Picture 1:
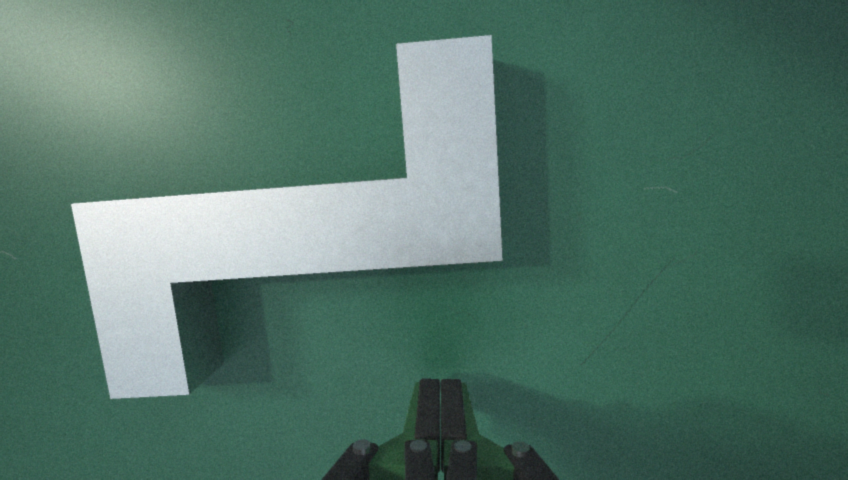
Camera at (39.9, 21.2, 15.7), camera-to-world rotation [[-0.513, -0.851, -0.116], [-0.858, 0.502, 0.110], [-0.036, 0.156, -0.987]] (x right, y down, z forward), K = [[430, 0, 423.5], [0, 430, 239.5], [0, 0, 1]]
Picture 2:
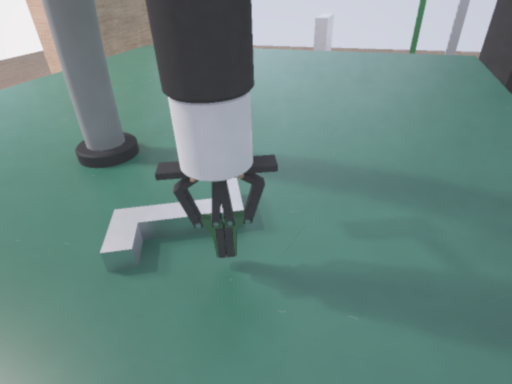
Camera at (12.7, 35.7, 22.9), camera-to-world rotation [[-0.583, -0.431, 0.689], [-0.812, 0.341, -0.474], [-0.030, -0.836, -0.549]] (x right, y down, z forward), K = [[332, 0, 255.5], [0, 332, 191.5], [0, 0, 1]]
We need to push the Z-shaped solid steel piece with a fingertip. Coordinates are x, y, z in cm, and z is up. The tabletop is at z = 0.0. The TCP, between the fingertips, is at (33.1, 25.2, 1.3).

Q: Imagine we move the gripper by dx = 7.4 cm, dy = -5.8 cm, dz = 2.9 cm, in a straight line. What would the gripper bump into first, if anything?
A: Nothing

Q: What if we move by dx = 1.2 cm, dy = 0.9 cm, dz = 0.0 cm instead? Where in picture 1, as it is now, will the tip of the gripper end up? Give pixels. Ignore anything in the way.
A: (402, 377)

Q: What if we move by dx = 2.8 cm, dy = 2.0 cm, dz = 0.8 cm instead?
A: (347, 366)

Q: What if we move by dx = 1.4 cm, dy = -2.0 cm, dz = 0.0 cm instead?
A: (468, 336)

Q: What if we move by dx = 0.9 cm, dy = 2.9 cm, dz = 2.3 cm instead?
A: (344, 453)
